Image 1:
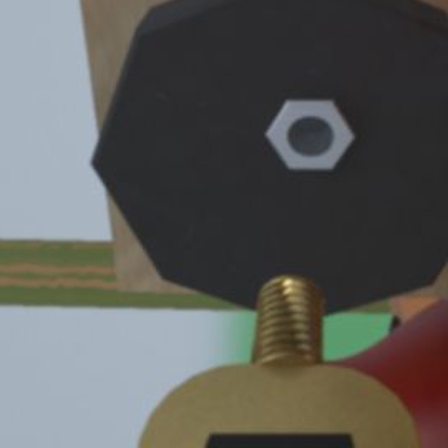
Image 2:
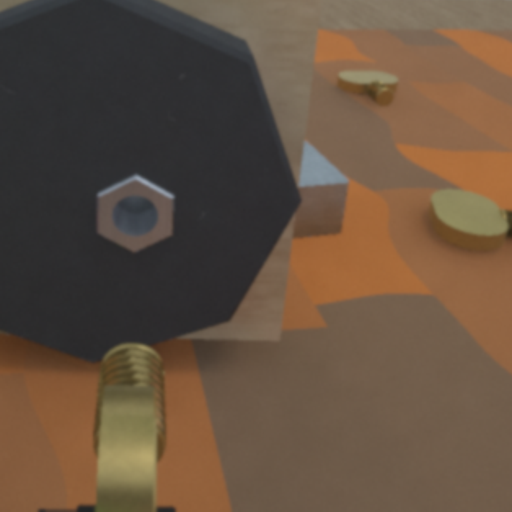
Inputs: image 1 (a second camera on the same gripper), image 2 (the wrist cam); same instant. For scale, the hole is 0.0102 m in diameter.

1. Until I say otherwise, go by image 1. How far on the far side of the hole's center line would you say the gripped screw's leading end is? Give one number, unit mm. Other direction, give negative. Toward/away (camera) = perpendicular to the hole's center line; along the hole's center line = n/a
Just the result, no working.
0
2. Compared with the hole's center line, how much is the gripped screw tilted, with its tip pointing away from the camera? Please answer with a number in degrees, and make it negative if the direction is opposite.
0
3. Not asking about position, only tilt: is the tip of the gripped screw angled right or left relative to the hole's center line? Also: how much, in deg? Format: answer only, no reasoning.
0°
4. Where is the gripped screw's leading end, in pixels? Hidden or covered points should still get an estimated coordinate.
(291, 299)
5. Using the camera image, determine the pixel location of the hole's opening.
(310, 136)
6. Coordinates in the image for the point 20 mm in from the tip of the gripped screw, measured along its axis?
(283, 418)
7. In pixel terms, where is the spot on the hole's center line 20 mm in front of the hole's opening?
(307, 190)
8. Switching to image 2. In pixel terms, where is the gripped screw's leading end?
(132, 367)
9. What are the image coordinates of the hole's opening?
(135, 216)
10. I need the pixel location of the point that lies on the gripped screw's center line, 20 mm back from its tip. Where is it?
(128, 481)
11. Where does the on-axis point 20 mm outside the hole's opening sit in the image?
(132, 268)
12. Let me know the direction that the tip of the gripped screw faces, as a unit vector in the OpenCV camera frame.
[0.00, -0.37, 0.93]
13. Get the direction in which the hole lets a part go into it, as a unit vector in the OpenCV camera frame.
[0.00, -0.36, 0.93]
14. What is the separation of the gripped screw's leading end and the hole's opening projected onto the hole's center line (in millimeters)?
49 mm
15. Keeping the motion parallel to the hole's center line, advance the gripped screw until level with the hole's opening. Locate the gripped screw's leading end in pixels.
(138, 209)
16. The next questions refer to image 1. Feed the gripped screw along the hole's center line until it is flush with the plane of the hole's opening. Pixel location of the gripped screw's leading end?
(303, 134)
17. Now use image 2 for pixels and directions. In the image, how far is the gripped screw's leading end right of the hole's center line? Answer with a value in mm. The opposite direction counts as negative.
1
